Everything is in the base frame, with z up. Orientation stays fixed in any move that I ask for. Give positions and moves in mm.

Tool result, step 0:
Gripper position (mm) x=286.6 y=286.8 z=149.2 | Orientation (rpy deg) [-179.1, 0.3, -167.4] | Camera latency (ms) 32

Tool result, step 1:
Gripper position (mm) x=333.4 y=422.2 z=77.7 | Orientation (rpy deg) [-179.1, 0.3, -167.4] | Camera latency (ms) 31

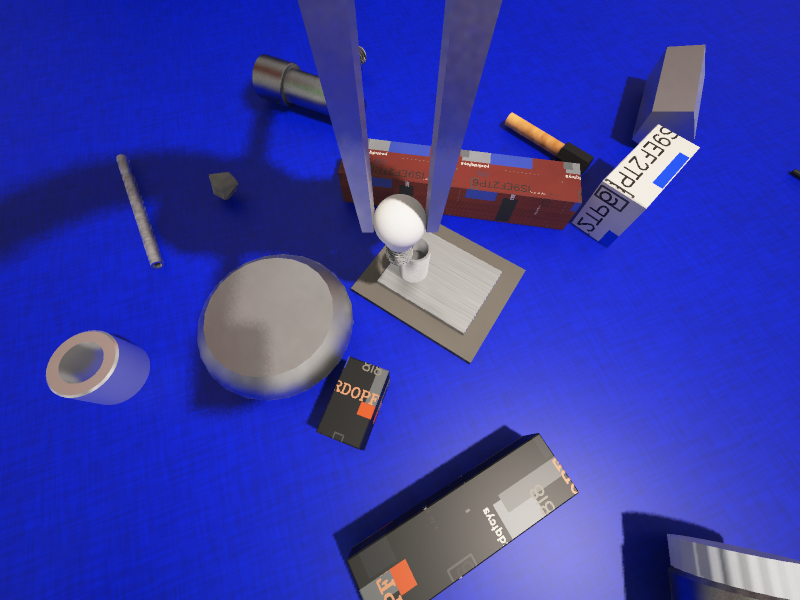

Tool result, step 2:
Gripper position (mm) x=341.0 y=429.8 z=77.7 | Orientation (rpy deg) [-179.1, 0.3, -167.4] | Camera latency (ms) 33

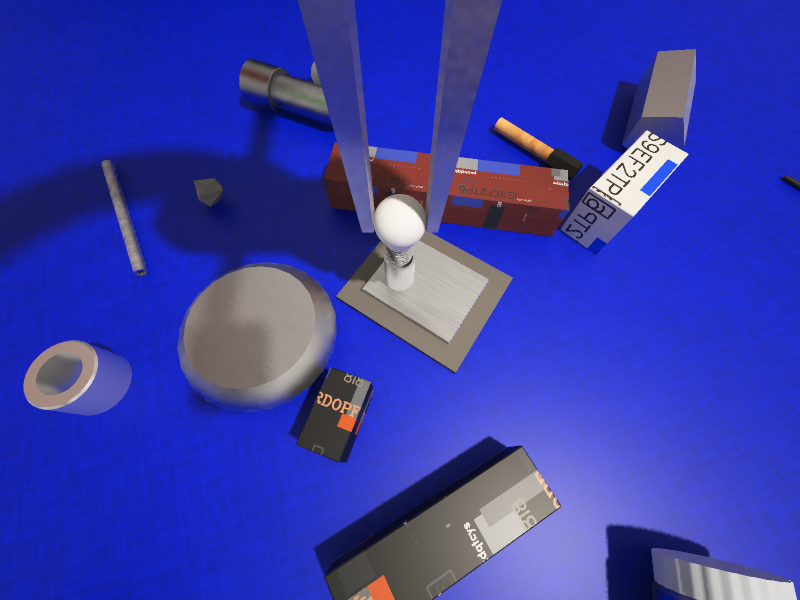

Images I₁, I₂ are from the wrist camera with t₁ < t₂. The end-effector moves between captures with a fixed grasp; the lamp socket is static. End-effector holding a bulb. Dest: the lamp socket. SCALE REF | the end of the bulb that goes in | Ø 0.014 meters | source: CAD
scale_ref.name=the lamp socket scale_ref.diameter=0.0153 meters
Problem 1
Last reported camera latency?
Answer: 33 ms
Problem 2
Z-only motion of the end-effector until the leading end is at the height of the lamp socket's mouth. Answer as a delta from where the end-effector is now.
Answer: x=0.0 y=0.0 z=-15.6
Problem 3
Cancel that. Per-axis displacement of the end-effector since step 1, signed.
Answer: x=7.6 y=7.6 z=0.0
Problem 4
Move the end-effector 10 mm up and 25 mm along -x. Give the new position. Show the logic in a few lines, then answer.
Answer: Now at x=341.0 y=429.8 z=77.7
Move by x=-25.0 y=0.0 z=10.0
x: 341.0 - 25.0 = 316.0
y: 429.8 + 0.0 = 429.8
z: 77.7 + 10.0 = 87.7
So: x=316.0 y=429.8 z=87.7
